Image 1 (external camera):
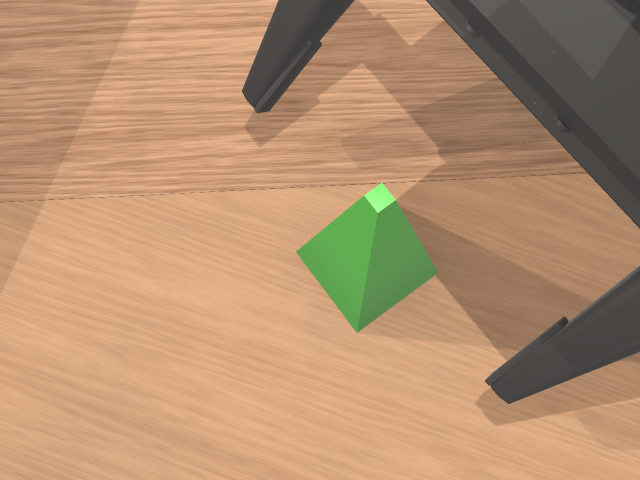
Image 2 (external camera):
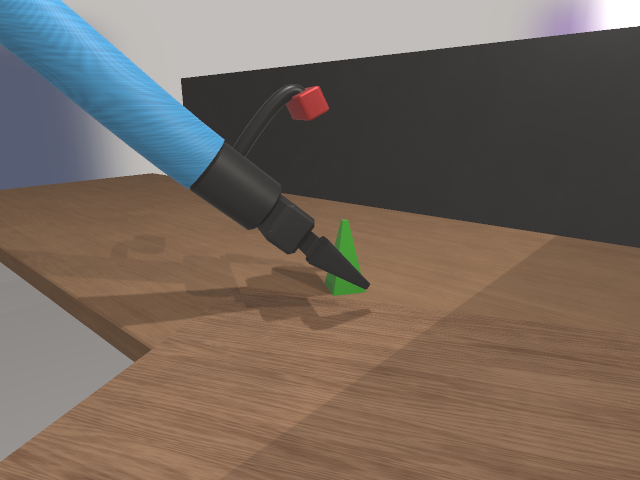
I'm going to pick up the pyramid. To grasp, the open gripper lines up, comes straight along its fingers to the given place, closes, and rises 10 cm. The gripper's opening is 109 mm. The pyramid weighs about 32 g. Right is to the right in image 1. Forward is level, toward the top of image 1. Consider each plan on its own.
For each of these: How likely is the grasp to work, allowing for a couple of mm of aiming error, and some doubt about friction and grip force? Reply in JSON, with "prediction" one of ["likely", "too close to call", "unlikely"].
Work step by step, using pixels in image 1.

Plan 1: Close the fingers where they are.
Open fingertips: (263, 113) and (487, 377)
Their height above the table: 25 mm
Way in: clear.
The fingers overlap it by 15 mm from their tips.
Width at the pads: 24 mm
Once gripped, the pads press on it about 10° from head-on.
Weight: about 32 g
Center of mass: (370, 246)
The pads can hold that.
Answer: {"prediction": "likely"}

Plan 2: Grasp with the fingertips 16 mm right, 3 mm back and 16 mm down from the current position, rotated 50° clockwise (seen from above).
Open fingertips: (387, 427) and (442, 108)
Their height above the table: 9 mm
Way in: clear.
The fingers overlap it by 8 mm from their tips.
They meet a corner or a slope.
That's too steep for friction to hold.
Answer: {"prediction": "unlikely"}

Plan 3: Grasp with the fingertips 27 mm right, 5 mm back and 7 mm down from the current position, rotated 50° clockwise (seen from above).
Open fingertips: (429, 431) and (481, 101)
Their height above the table: 19 mm
Way in: clear.
Between the pads: nothing. They close 8 mm short of it.
Answer: {"prediction": "unlikely"}
